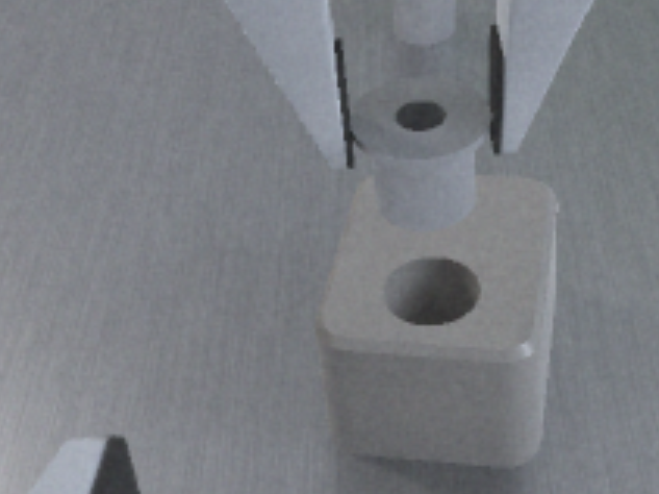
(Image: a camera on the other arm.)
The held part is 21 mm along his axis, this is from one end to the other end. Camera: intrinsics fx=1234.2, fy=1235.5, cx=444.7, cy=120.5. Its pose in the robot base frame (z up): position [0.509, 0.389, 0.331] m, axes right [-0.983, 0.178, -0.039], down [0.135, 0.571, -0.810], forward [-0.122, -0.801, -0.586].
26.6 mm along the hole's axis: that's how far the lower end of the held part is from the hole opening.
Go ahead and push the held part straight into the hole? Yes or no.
Yes. It's lined up and straight, so guide it straight in.
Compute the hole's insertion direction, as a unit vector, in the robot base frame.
[0.00, 0.00, -1.00]
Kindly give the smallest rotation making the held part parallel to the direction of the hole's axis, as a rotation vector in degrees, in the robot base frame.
[0, 0, 0]
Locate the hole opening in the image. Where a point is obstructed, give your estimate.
(431, 290)
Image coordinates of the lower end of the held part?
(425, 198)
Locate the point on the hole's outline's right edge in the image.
(480, 287)
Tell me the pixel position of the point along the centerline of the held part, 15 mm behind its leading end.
(422, 141)
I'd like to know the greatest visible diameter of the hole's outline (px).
98
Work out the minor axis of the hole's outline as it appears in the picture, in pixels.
68
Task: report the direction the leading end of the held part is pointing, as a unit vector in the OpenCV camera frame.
[0.04, 0.81, 0.59]
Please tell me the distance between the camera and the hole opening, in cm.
27.8 cm
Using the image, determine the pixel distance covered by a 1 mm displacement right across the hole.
4.5
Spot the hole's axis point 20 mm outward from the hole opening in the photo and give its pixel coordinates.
(427, 222)
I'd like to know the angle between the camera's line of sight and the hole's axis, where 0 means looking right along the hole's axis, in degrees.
46.4
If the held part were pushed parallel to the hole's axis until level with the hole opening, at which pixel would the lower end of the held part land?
(431, 290)
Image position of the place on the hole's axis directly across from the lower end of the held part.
(425, 198)
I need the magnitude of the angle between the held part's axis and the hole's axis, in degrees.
0.0
